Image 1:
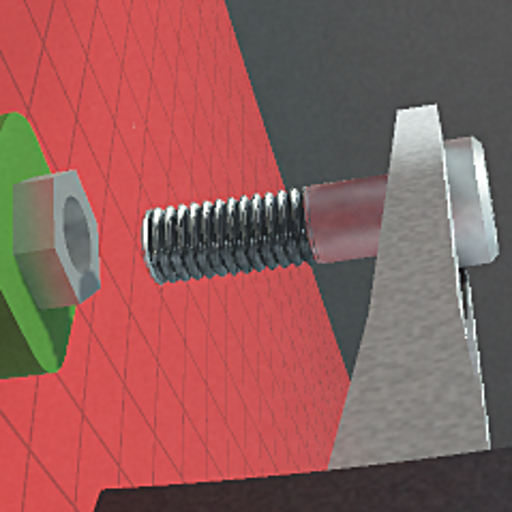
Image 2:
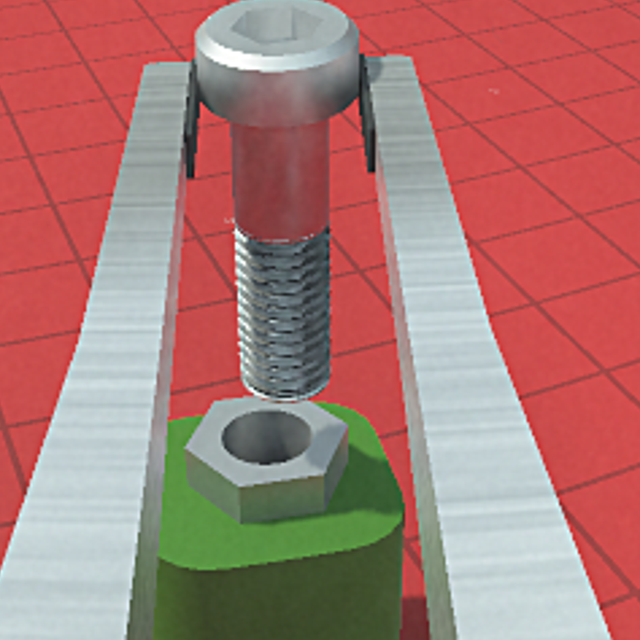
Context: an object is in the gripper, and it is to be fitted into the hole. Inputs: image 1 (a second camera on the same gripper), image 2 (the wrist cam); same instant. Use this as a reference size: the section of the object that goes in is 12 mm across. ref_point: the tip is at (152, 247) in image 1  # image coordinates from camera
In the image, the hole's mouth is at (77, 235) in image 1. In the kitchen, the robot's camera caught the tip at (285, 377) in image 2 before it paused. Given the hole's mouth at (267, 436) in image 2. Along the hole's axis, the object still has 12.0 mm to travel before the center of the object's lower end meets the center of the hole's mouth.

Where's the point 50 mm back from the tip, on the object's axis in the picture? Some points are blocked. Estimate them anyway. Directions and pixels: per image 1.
(482, 199)

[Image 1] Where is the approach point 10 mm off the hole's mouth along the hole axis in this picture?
(138, 225)

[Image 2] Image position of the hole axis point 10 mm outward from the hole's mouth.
(265, 378)

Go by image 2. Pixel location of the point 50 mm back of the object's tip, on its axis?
(277, 33)

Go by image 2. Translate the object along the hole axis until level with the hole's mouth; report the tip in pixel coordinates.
(287, 447)

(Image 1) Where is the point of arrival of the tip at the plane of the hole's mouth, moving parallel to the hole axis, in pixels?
(79, 258)

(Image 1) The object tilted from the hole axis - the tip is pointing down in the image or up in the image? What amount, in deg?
Up, 2 degrees

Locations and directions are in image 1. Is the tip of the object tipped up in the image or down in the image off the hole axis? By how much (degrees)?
Up, 2 degrees

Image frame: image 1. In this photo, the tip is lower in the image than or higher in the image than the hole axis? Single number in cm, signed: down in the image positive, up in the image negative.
0.36

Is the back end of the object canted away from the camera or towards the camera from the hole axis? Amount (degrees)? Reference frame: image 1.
Towards, 3 degrees

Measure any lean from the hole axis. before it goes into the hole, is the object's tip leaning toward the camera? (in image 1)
no

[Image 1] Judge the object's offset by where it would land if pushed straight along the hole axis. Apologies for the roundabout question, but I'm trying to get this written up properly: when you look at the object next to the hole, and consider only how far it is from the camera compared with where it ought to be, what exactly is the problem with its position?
It's too close to the camera

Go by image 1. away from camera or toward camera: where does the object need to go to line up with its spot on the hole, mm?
away from camera, 1.1 mm
